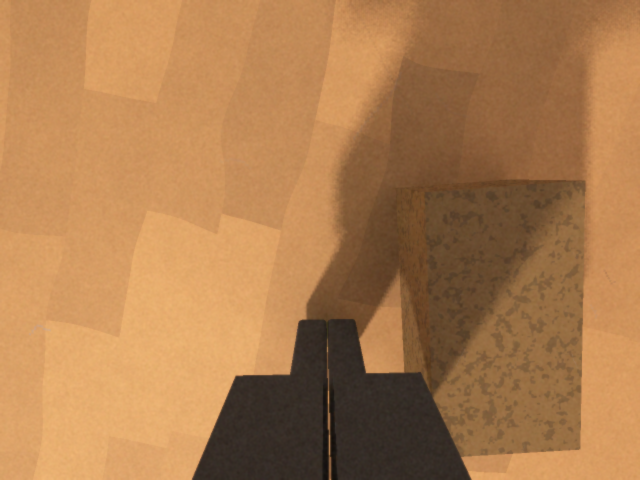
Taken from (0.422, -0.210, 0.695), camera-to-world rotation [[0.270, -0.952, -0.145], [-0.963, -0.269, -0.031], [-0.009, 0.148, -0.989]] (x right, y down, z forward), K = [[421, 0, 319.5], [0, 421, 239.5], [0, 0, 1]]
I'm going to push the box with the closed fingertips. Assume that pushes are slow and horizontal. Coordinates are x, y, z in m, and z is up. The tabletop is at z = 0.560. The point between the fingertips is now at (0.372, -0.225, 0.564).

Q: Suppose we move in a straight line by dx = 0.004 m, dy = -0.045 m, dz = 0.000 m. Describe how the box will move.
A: It slides, and turns counterclockwise by about 35° (seen from above).

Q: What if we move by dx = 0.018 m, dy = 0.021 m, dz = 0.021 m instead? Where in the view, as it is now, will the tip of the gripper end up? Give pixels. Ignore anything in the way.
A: (269, 284)

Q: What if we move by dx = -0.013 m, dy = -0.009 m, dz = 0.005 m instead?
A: (344, 387)
